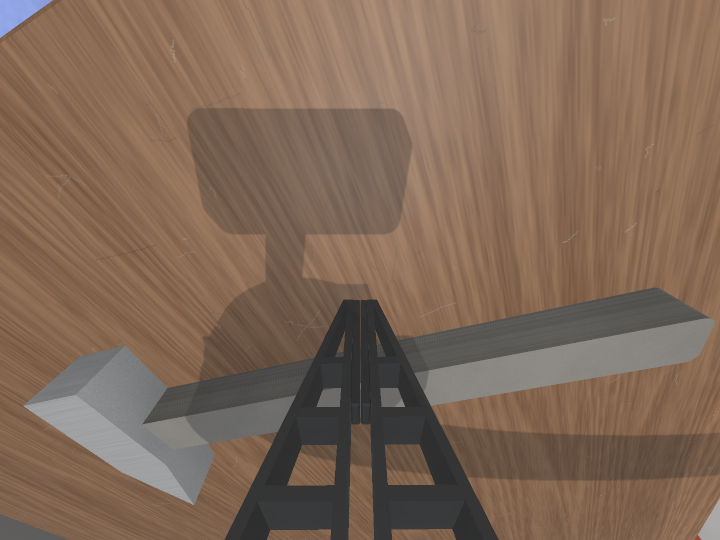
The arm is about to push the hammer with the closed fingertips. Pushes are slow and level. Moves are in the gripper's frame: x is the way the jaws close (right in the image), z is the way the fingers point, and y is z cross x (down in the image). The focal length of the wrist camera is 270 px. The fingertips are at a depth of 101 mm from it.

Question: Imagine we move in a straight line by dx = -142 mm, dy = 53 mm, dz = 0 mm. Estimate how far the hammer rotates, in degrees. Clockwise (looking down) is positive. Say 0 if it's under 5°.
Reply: -31
